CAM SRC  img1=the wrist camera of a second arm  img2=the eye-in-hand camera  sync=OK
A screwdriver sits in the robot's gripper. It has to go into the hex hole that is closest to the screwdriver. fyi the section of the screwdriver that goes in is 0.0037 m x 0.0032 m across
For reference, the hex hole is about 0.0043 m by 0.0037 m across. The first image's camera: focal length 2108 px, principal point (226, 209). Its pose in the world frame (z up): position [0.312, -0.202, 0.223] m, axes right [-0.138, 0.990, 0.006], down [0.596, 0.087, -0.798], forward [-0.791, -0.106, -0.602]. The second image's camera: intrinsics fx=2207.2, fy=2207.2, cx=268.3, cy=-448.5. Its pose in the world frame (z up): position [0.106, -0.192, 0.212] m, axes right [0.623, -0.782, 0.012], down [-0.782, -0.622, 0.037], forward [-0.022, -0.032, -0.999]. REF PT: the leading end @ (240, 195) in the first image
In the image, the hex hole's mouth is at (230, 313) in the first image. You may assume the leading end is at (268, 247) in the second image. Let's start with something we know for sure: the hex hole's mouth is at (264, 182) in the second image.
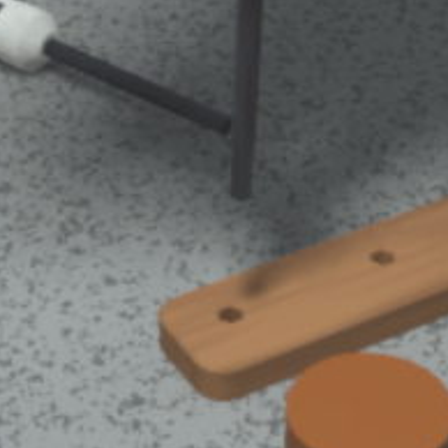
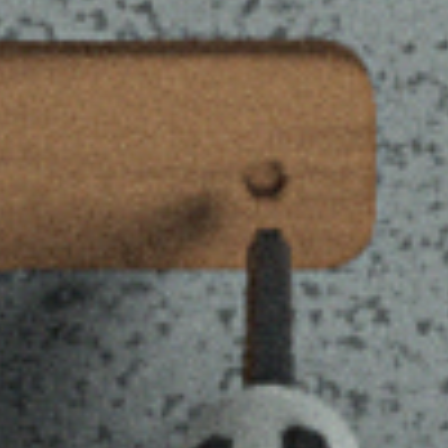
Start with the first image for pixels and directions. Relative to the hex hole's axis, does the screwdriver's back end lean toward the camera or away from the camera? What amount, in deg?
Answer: Toward, 1°

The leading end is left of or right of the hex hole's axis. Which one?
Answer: Right

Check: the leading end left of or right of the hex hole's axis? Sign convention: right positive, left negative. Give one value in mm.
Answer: 1.4

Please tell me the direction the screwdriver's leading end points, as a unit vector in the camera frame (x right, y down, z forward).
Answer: [-0.03, 0.78, 0.62]

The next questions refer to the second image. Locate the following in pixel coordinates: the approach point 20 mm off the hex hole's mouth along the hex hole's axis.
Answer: (267, 258)

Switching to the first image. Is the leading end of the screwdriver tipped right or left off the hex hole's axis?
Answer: Left

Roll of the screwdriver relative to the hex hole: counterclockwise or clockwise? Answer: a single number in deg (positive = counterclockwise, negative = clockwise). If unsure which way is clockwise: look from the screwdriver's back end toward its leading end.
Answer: 0

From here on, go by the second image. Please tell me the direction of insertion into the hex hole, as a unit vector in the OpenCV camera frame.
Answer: [-0.01, -0.04, 1.00]

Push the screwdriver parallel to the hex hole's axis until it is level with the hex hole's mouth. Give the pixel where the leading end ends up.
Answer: (265, 153)

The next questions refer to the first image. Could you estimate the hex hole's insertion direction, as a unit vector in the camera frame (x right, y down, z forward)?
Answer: [-0.01, 0.80, 0.60]

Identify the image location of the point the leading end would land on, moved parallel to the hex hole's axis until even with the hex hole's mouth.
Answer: (239, 322)

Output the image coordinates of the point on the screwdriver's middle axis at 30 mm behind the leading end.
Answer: (248, 30)
